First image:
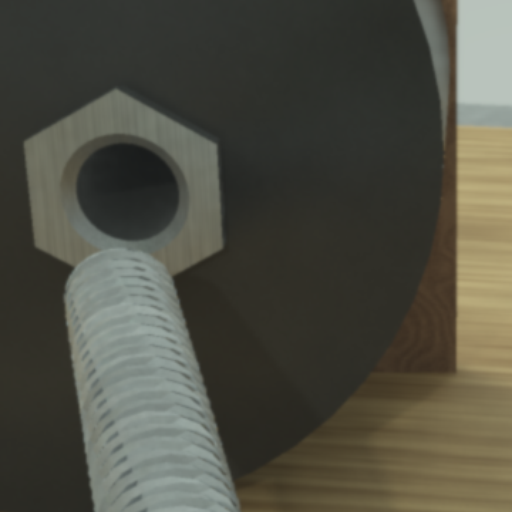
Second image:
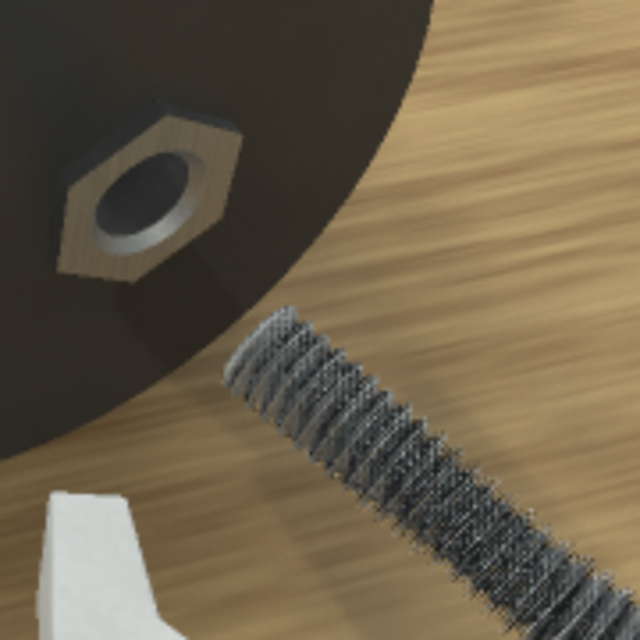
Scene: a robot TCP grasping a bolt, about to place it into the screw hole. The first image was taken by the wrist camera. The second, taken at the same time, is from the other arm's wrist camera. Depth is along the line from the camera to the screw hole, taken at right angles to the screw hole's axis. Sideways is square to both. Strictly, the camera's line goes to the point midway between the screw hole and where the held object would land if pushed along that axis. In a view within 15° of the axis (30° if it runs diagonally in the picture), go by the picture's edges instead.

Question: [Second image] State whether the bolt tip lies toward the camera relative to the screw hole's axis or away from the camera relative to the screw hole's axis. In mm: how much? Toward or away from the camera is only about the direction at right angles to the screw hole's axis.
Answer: away, 9 mm
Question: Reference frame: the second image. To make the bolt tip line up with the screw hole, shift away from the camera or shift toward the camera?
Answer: toward
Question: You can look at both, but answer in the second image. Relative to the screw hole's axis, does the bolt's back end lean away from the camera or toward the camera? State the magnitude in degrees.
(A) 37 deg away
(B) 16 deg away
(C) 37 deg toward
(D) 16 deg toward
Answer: B
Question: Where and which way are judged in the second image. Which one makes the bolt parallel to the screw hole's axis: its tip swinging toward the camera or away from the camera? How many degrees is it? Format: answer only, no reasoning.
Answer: away, 16 deg
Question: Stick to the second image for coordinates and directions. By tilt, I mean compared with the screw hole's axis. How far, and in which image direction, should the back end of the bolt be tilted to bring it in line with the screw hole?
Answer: 10° to the left
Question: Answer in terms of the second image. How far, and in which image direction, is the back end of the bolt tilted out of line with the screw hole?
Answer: 10° to the right
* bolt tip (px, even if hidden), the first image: [119, 294]
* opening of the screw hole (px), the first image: [125, 196]
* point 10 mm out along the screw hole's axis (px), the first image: [110, 213]
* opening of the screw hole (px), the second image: [149, 203]
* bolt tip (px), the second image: [254, 344]
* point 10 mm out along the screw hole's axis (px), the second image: [184, 246]
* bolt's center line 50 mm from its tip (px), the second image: [542, 590]
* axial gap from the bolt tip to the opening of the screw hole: 25 mm
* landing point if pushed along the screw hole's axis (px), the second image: [163, 233]
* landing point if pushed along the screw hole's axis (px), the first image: [154, 242]
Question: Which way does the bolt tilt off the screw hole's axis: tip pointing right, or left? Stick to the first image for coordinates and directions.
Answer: left
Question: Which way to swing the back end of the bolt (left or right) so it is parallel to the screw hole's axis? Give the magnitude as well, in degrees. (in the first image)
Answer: left, 17 deg
